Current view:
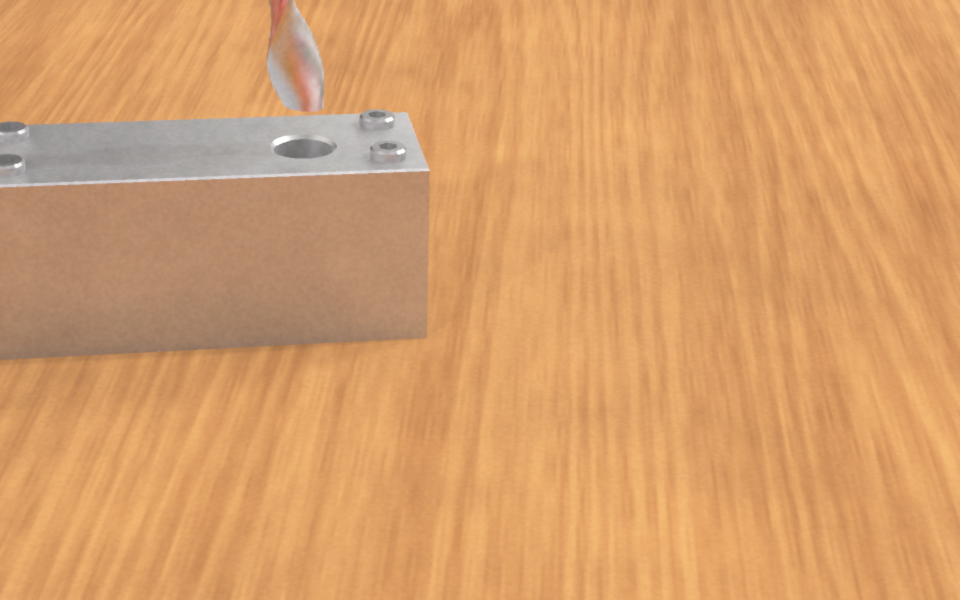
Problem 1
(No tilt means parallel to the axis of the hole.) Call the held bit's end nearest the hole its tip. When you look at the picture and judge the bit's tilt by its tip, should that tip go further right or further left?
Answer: The tip should go further left.
